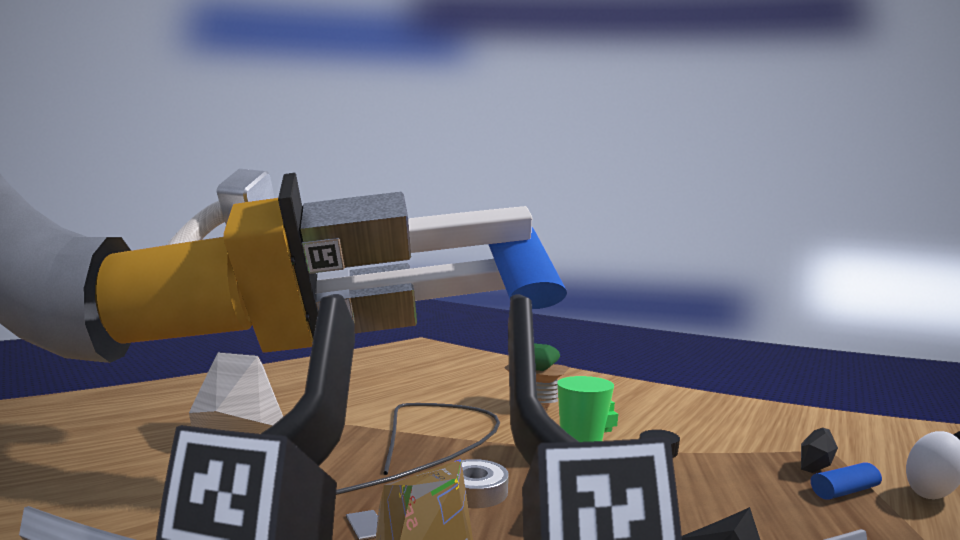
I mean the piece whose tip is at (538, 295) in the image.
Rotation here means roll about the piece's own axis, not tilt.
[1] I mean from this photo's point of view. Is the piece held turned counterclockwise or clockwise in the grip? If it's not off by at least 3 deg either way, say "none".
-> Clockwise
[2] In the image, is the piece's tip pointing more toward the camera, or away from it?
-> Toward
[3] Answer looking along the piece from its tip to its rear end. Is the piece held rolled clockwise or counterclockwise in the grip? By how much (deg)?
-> Clockwise, 7 deg
